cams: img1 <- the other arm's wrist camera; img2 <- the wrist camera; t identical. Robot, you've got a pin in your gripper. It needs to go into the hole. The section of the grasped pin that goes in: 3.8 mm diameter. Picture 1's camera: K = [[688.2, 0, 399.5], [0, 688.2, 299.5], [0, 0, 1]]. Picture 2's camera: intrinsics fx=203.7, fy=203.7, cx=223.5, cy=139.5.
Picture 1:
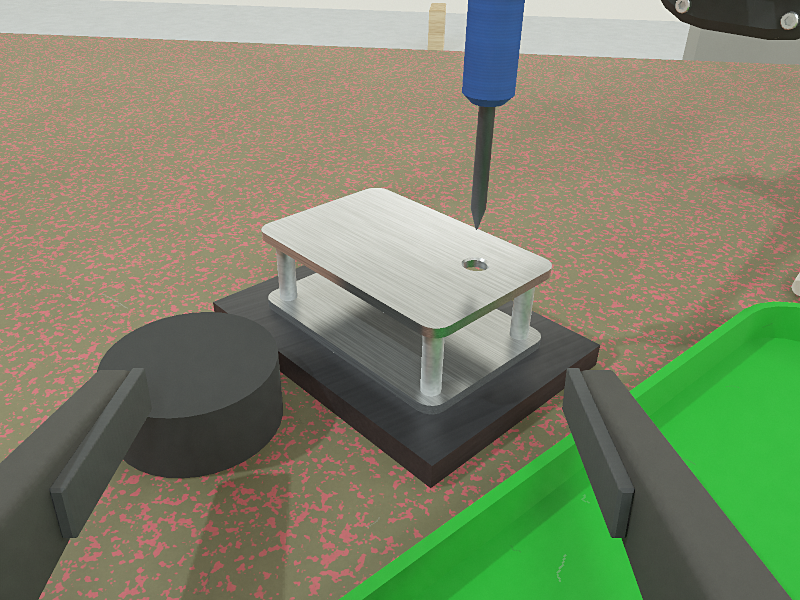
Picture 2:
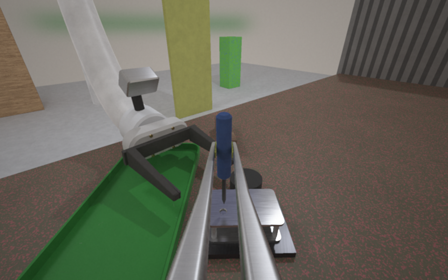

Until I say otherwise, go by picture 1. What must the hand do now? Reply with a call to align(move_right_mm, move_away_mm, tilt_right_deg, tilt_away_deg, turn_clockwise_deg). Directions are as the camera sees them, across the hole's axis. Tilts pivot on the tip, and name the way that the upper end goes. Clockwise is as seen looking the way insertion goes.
align(0.5, -0.4, 0, 0, 0)
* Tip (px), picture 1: [476, 229]
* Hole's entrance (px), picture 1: [475, 264]
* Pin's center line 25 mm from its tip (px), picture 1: [485, 129]
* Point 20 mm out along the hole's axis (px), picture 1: [482, 189]
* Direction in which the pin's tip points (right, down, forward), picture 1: [-0.02, 0.85, 0.53]
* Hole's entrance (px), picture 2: [223, 211]
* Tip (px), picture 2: [224, 203]
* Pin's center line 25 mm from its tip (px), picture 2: [224, 182]
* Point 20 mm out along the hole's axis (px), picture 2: [223, 195]
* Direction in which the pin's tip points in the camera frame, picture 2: [0.00, 0.88, 0.47]
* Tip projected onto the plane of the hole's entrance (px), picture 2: [224, 211]
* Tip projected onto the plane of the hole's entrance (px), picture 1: [473, 263]
